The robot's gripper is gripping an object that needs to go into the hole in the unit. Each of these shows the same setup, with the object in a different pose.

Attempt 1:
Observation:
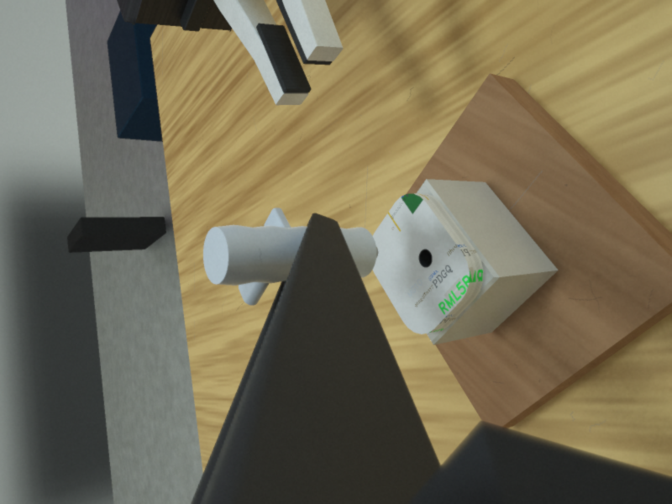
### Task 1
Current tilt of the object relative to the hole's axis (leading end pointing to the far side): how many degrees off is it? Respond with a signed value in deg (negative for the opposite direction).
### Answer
2.1

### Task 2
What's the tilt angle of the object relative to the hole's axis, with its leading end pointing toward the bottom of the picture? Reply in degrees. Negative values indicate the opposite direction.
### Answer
1.6

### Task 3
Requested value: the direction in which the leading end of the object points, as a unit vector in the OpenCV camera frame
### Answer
[0.78, -0.02, 0.62]

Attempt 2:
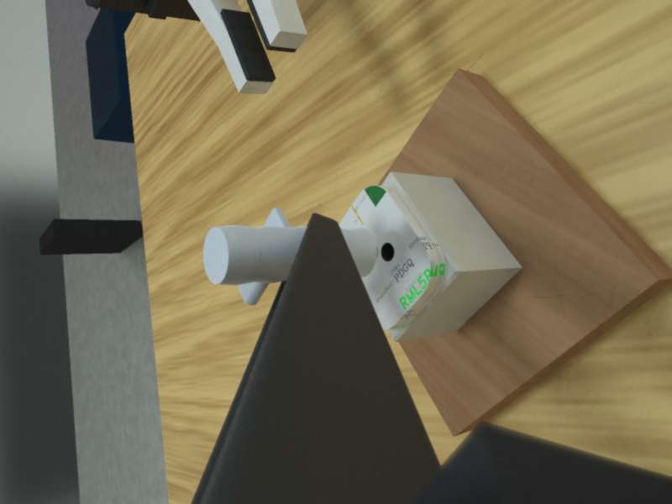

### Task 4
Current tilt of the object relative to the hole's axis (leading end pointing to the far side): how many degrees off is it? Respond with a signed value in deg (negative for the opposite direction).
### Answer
-0.3

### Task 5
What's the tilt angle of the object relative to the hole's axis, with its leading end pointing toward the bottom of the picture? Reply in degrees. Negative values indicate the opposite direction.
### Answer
0.2

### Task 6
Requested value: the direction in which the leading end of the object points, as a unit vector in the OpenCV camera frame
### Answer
[0.78, -0.02, 0.62]

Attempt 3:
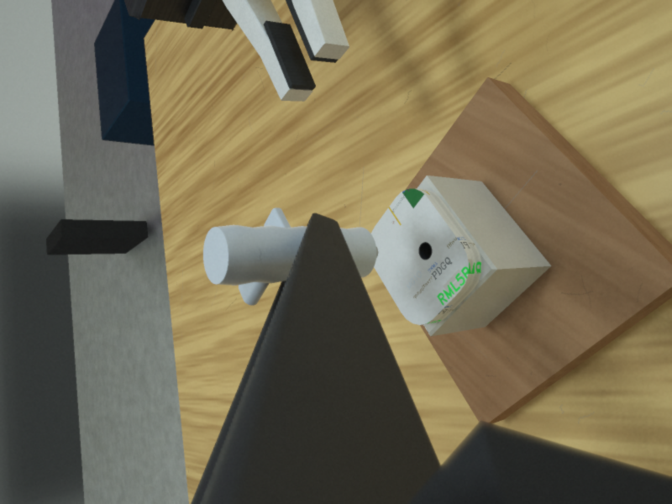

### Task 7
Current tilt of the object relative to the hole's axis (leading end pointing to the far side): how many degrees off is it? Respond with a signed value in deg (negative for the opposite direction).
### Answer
0.0

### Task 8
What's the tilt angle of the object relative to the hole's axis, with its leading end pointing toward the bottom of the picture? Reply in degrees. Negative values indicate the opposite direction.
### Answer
0.0

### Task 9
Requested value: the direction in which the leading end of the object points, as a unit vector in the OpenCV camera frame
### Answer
[0.78, -0.02, 0.62]

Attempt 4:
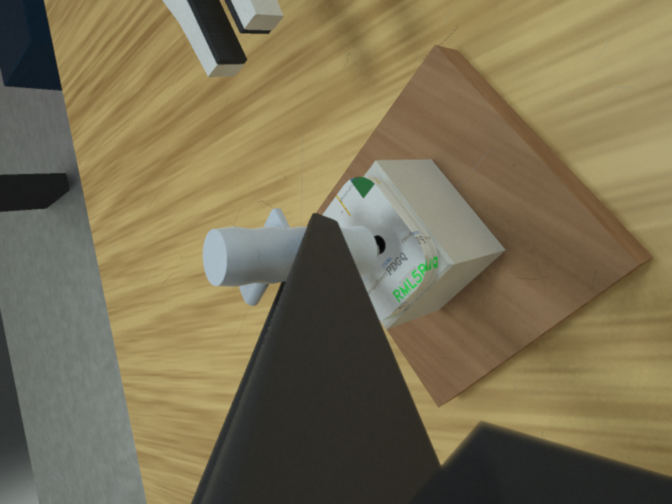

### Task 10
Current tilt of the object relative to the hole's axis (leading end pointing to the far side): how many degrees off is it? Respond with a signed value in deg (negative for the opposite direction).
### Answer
-6.9

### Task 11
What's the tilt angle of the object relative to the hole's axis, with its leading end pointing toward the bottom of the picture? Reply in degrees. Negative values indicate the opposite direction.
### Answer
6.7

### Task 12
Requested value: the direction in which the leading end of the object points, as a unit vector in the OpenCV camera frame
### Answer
[0.80, -0.03, 0.60]

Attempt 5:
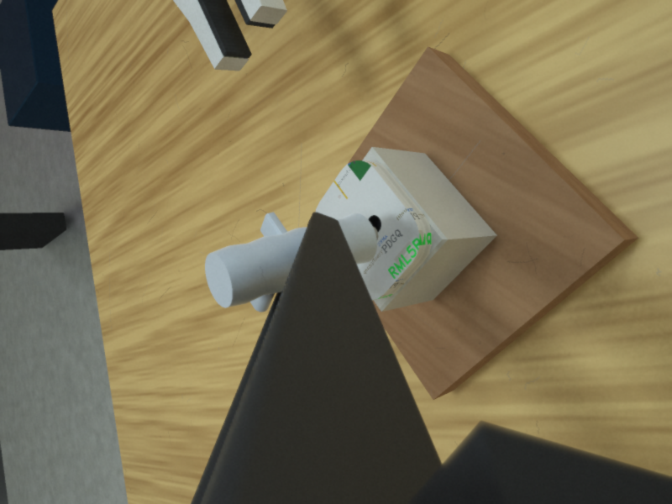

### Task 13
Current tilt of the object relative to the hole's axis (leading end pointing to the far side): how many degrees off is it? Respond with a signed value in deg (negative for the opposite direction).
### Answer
-8.5

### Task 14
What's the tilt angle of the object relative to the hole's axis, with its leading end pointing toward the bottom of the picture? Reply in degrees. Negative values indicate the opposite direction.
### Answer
-10.2

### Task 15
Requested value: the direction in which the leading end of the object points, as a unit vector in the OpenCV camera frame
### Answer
[0.77, -0.24, 0.59]

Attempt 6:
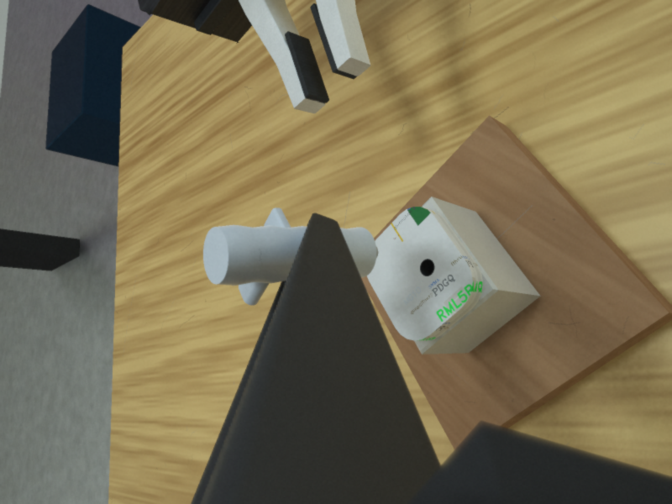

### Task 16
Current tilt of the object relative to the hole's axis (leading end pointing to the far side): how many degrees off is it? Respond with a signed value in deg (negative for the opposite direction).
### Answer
-5.9

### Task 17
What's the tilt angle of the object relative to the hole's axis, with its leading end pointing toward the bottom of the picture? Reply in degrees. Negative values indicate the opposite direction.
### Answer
-8.6

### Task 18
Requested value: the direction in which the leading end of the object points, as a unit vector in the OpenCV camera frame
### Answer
[0.78, -0.02, 0.62]

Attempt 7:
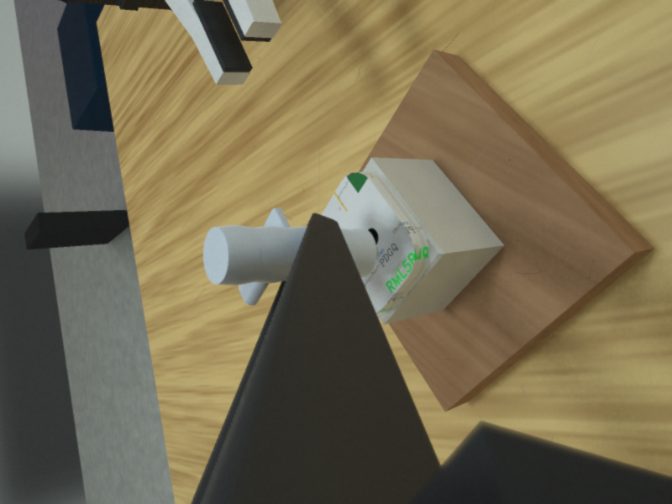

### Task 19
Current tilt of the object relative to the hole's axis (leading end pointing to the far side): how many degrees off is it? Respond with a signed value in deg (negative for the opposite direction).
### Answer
-1.1

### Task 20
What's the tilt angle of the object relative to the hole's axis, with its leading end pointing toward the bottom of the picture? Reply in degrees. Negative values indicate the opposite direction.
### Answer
4.0

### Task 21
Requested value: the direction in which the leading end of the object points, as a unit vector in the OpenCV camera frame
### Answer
[0.78, -0.02, 0.62]

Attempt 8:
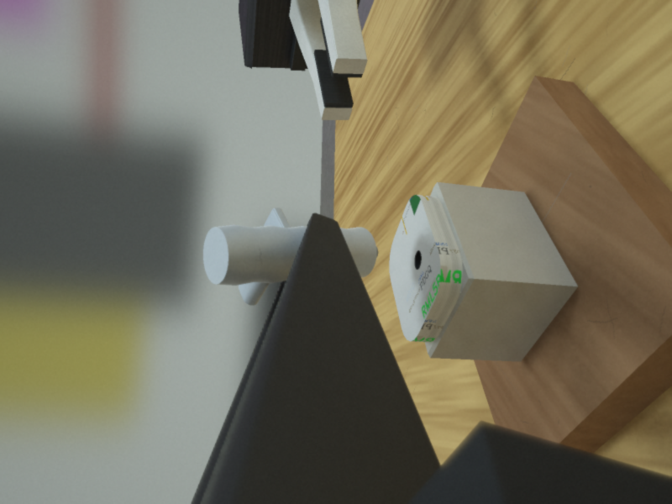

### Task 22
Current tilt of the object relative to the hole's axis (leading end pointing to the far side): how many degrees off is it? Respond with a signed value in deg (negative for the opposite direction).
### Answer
26.6

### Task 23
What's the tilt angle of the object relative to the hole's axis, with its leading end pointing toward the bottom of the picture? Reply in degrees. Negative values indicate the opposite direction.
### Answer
-4.6

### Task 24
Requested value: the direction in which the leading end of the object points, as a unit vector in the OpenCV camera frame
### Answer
[0.78, -0.02, 0.62]
